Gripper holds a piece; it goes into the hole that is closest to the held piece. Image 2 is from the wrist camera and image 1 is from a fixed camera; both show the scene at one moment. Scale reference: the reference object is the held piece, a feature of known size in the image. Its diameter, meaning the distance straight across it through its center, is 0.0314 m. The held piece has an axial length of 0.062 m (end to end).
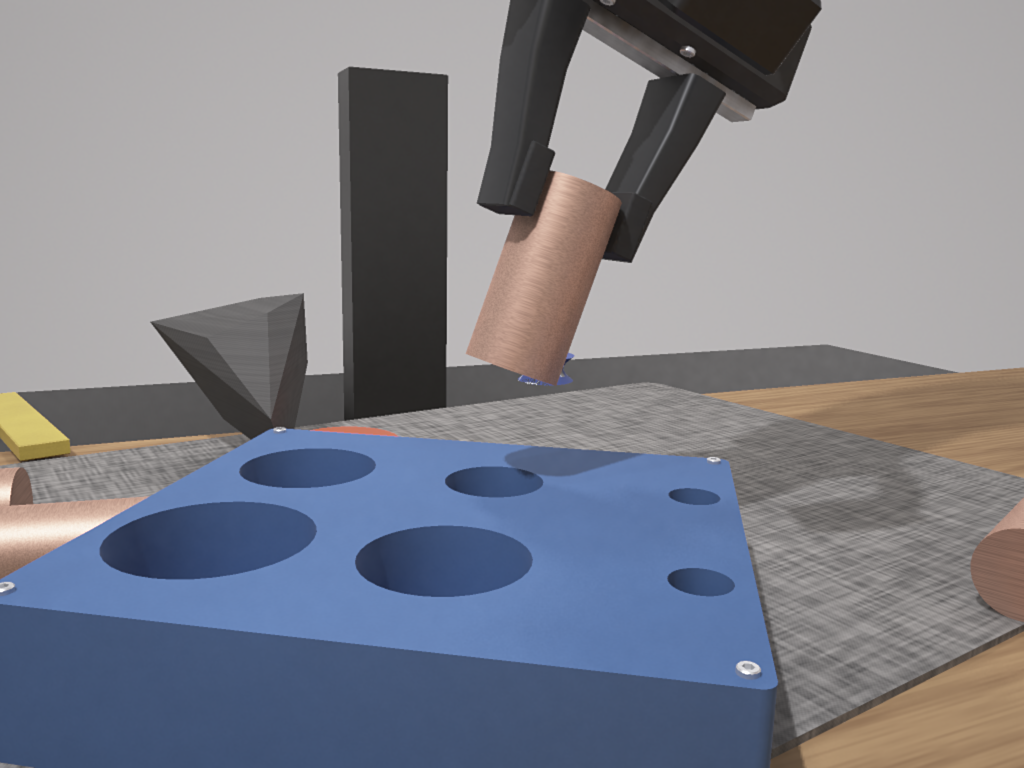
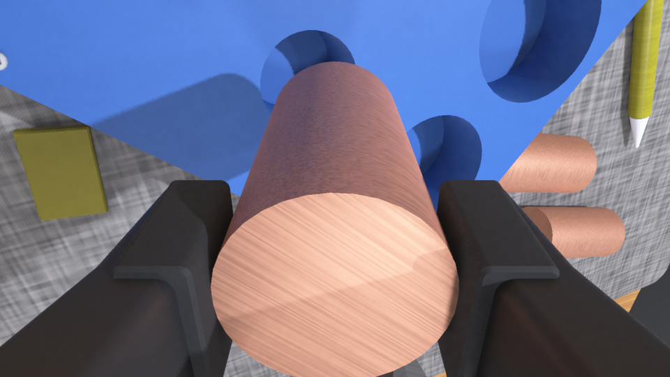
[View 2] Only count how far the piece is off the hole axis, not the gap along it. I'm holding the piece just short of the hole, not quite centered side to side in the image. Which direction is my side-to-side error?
Leftward.
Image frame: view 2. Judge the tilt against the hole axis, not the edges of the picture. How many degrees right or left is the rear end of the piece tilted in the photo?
20.8° left.
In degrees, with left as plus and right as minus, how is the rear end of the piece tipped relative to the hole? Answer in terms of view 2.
+20.8°
